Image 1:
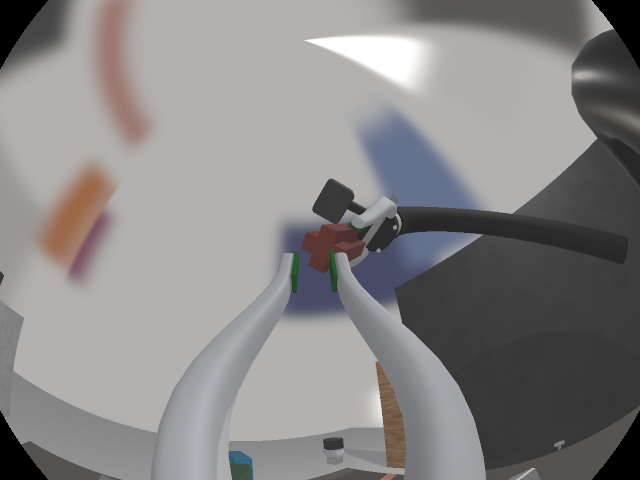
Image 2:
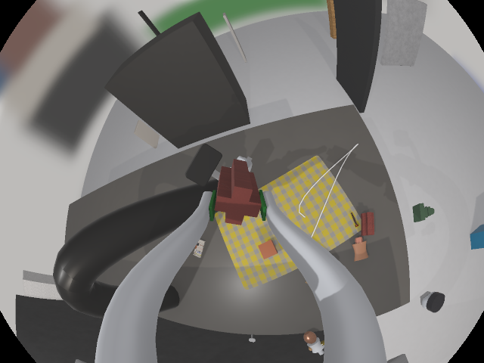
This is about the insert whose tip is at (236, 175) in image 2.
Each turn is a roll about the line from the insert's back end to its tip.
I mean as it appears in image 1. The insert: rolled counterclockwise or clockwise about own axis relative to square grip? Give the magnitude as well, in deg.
14° counterclockwise
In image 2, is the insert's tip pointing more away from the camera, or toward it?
away
